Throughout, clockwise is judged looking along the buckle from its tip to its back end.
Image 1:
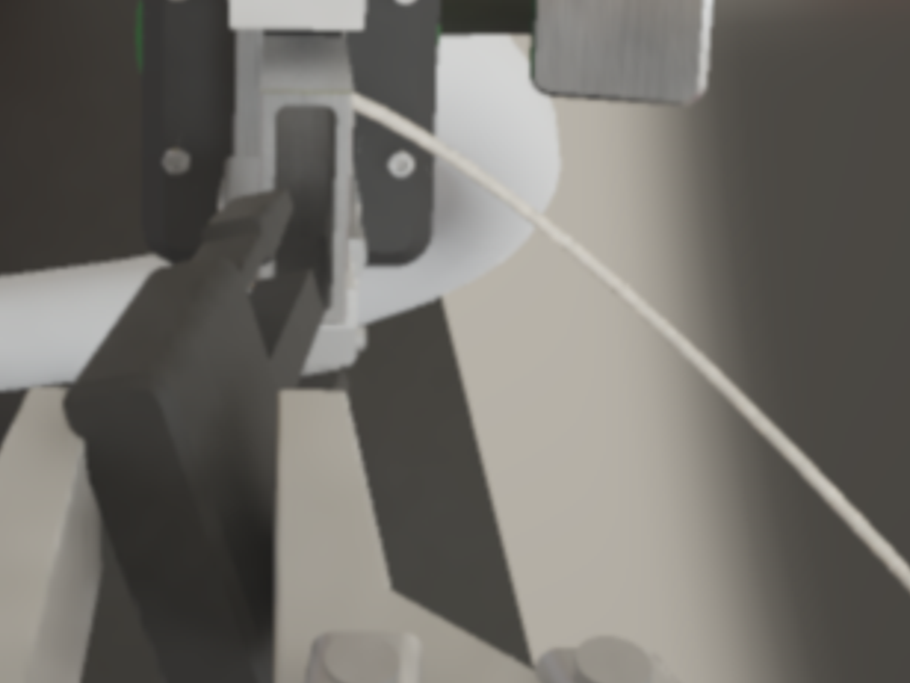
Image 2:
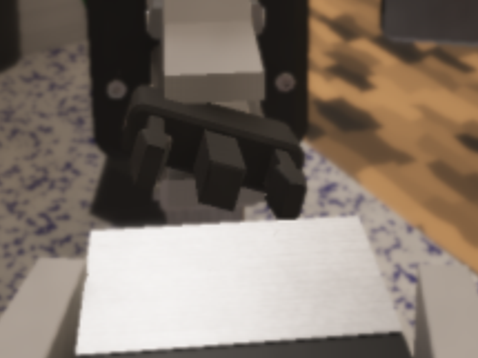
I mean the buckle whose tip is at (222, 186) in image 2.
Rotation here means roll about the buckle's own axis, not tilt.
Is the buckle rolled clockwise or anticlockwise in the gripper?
clockwise
